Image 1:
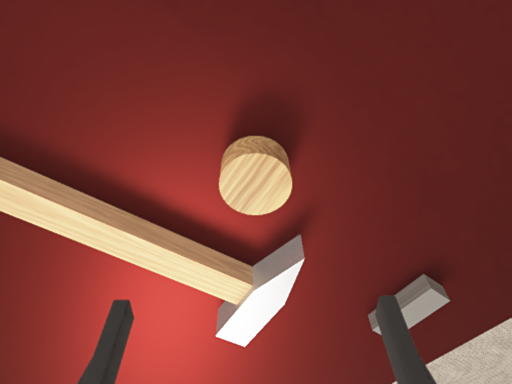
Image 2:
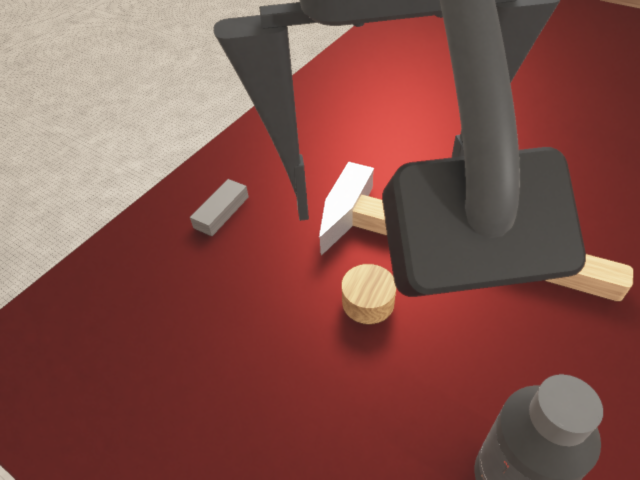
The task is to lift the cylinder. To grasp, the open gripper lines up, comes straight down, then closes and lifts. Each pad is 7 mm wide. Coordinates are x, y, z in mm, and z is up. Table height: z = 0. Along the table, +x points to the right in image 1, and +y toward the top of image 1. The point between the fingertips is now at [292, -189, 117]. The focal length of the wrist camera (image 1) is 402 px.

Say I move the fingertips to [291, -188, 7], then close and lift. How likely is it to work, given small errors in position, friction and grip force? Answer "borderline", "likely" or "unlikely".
borderline

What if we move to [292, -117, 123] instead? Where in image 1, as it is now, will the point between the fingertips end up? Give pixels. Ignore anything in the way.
[254, 126]

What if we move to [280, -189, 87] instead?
[226, 250]

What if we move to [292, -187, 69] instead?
[253, 220]

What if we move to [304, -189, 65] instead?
[279, 217]

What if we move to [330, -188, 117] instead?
[364, 305]

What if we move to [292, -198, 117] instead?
[254, 324]

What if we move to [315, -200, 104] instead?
[313, 299]

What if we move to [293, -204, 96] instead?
[258, 291]
